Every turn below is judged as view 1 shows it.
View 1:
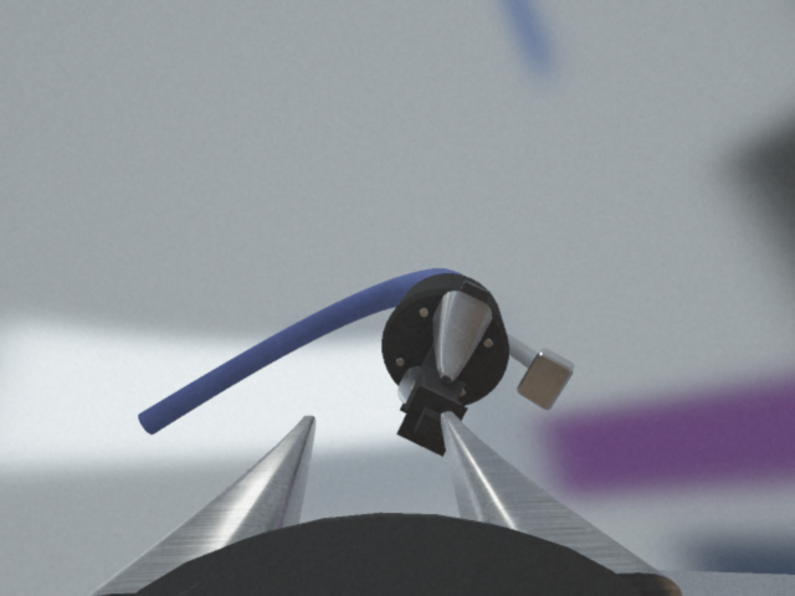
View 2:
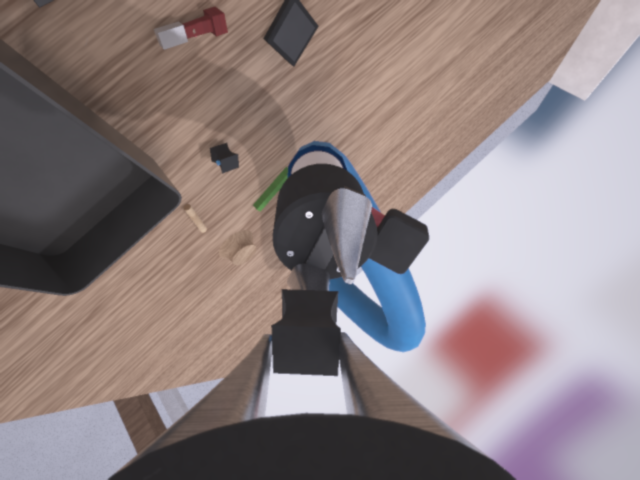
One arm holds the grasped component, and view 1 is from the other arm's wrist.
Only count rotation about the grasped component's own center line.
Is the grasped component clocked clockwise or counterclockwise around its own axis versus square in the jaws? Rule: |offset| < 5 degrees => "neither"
neither
